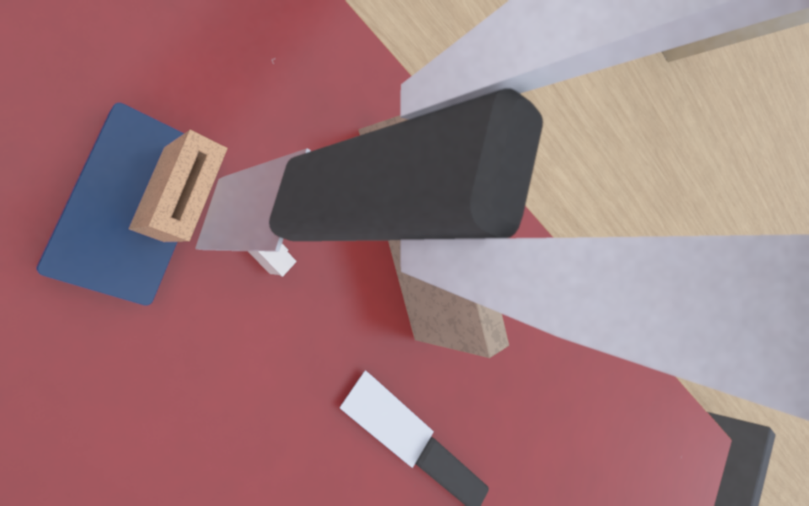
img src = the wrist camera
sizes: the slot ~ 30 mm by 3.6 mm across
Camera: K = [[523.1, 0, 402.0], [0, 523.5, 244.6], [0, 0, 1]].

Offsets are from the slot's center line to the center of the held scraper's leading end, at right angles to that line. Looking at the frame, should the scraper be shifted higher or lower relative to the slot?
Higher
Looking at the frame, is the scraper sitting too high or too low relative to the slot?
Too low
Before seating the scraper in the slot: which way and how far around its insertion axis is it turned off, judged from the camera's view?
counterclockwise 3°
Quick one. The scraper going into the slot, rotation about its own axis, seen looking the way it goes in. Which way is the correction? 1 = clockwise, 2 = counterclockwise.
1
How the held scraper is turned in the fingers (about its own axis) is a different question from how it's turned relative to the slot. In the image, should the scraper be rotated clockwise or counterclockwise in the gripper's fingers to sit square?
counterclockwise
